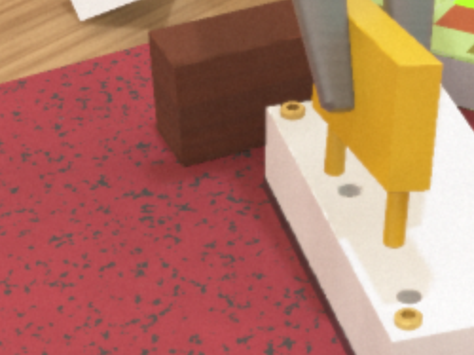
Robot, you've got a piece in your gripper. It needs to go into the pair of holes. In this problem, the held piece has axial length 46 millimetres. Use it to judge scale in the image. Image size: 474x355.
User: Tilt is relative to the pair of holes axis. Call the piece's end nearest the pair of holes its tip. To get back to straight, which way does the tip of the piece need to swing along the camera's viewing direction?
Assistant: Away from the camera
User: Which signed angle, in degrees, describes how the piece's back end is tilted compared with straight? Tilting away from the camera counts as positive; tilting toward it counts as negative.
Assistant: +12.5°
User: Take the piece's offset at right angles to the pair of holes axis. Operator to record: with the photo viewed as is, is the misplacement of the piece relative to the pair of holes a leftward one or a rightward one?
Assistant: Leftward
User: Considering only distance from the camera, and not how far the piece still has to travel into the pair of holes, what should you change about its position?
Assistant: Move it farther from the camera
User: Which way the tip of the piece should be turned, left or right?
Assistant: It should be turned to the right.
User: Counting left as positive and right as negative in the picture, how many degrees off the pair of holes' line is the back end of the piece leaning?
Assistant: -2.2°
